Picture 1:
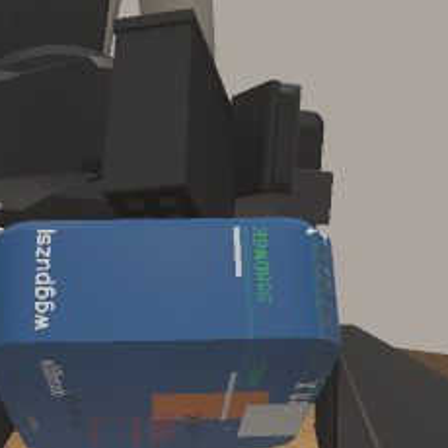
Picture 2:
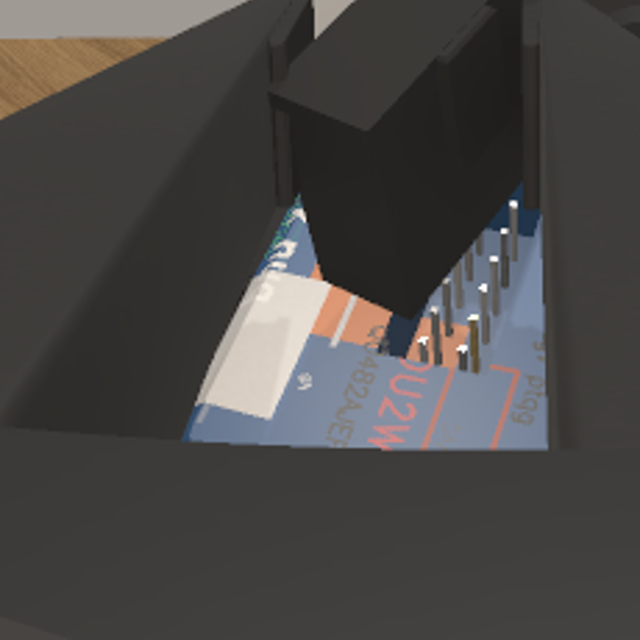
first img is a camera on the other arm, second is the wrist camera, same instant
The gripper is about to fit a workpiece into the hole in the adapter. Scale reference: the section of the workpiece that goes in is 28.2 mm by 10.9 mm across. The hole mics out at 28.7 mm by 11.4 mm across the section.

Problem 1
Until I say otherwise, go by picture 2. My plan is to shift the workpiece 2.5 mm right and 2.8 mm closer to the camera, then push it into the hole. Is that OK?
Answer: No. Swing the workpiece's tail end 4° right, pivoting on its leading end. Roll it 17° counterclockwise, as seen from its tail end. Then make that move, and push it straight in.
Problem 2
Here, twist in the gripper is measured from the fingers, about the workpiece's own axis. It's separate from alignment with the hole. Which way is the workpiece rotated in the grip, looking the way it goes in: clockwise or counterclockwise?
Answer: clockwise
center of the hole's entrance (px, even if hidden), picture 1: (148, 279)
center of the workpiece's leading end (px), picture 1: (172, 239)
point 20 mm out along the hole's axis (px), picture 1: (147, 150)
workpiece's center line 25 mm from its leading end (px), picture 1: (179, 88)
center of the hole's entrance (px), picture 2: (469, 260)
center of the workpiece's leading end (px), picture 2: (442, 210)
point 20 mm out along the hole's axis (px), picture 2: (463, 125)
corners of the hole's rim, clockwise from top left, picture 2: (455, 159), (553, 176), (486, 375), (375, 352)
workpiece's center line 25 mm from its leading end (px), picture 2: (413, 31)
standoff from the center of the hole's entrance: 5.0 mm
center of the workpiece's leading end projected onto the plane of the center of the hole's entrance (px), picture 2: (444, 242)
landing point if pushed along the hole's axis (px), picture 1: (173, 273)
